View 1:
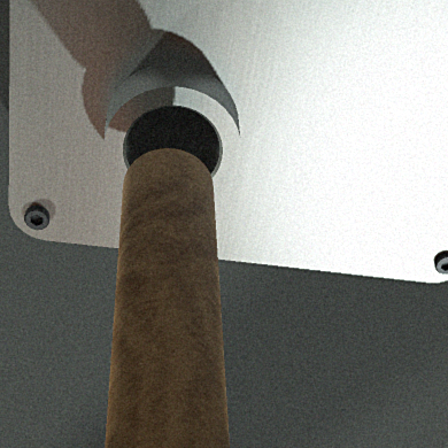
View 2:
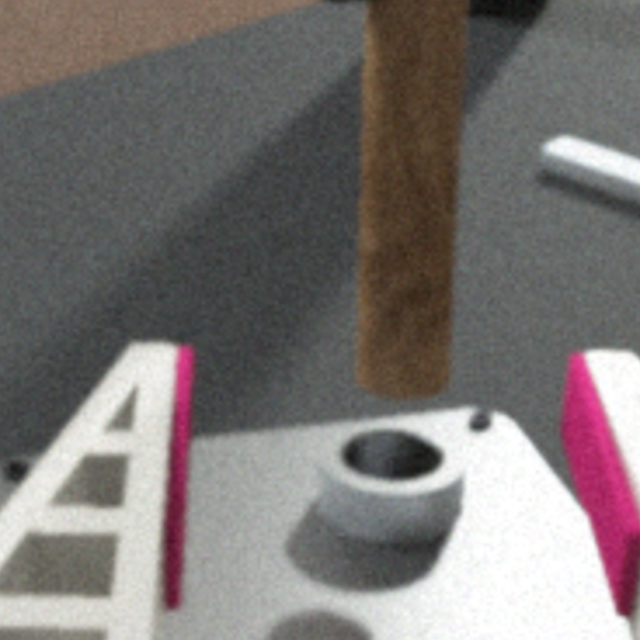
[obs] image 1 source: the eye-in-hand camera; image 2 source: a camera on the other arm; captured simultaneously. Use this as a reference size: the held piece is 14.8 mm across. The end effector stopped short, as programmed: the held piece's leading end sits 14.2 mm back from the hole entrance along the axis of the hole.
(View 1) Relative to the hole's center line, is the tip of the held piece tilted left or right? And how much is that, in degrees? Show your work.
Tip at (168, 189)
50 mm back along its center line: (167, 404)
If it were straight, that would be at (168, 405)
The difference has a component of 1.0 px left
At about 8.05 px/mm, that's 1.0 / 8.05 = 0.1 mm
Its tail end leans asin(0.1 / 50) = 0° that way
So: 0°

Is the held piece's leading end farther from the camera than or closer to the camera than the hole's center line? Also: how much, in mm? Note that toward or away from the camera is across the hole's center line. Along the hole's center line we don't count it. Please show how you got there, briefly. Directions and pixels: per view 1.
View 1: tip at (168, 189), hole at (172, 152)
View 2: tip at (402, 378), hole at (392, 454)
Let g be the gap along the axis, d the offset away from view 1's camera, and s the offset to the right in view 1
s ≈ -0.8 mm
In view 1 it looks 5.9 mm out along the axis: 0.49 g + 0.87 d = 5.9
In view 2 it looks 12.0 mm out along the axis: 0.87 g + 0.44 d - 0.21 s = 12.0
Solving: g = 14.2 mm, d = -1.2 mm
So: closer, 1.2 mm
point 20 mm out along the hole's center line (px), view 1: (173, 215)
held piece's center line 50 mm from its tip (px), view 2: (413, 77)
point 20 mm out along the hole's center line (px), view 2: (395, 343)
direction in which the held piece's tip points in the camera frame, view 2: [0.00, 0.95, 0.32]
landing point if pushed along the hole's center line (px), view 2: (400, 457)
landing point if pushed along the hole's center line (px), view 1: (168, 145)
